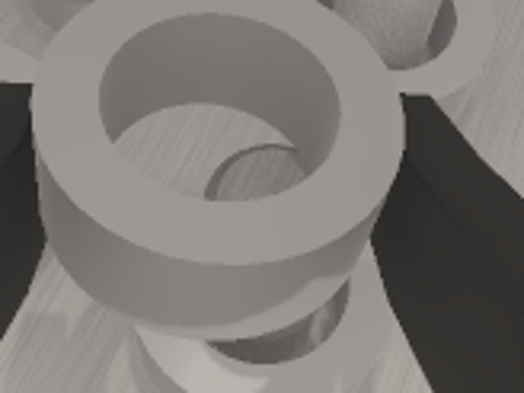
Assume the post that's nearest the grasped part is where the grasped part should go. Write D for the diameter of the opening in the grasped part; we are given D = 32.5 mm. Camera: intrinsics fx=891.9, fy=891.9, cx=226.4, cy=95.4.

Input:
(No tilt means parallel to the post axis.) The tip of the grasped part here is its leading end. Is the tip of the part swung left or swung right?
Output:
It's swung left.
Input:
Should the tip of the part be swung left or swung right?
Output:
It should be swung right.
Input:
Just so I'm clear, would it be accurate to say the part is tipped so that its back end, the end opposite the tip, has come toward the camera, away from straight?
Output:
No
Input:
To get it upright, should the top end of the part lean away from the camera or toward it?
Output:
toward
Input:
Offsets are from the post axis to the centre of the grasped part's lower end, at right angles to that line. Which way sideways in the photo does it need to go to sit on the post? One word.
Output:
right
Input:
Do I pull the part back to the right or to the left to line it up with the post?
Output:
right
